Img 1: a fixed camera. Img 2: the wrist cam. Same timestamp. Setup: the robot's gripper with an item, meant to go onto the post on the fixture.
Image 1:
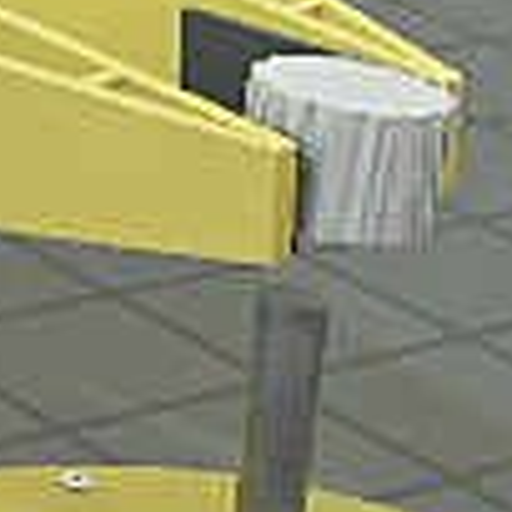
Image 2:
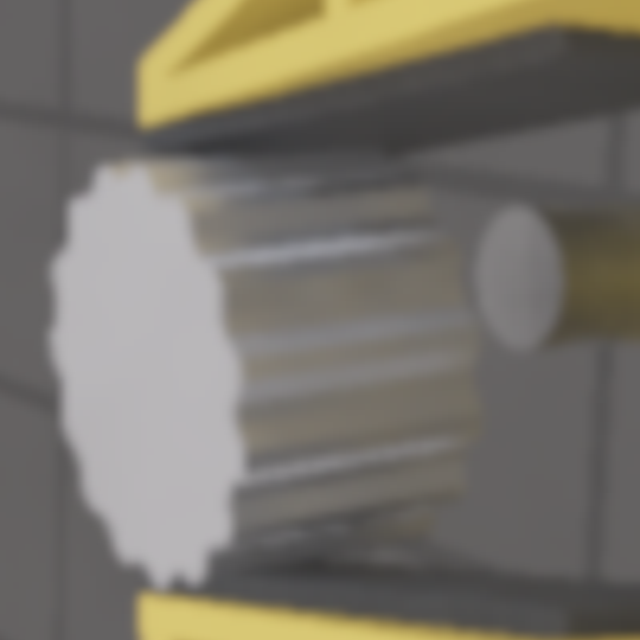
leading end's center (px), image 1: x=330, y=210
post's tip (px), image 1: x=293, y=295
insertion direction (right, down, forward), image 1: [-0.07, 0.89, 0.45]
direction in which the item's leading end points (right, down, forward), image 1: [-0.14, 0.90, 0.41]
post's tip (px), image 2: x=518, y=278
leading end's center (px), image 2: x=369, y=344
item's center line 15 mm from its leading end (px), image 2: x=141, y=378
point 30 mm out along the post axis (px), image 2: x=69, y=300
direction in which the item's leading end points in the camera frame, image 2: [0.85, -0.15, 0.50]
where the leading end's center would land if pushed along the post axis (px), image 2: x=508, y=335
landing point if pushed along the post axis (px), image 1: x=321, y=292

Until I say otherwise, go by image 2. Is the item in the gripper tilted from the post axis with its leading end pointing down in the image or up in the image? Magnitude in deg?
up, 4 deg

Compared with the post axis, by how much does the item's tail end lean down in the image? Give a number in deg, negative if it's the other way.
4

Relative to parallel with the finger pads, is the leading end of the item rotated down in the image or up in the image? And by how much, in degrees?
up, 8 deg

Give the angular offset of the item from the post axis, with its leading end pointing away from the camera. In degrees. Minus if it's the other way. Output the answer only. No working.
-2

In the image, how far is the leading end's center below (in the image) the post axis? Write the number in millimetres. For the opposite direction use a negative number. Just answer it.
3.4

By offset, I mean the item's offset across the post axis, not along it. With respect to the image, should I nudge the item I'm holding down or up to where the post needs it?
up

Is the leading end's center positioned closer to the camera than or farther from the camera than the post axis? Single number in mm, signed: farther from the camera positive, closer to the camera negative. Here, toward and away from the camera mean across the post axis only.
1.4

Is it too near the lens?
No

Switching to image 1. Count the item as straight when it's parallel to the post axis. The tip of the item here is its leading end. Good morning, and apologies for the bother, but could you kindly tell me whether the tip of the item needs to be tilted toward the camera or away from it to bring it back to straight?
Away

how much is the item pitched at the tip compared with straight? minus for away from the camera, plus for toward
+2°

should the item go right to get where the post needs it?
no

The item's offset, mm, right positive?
3.2 mm

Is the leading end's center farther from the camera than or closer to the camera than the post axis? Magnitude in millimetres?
farther, 1.9 mm
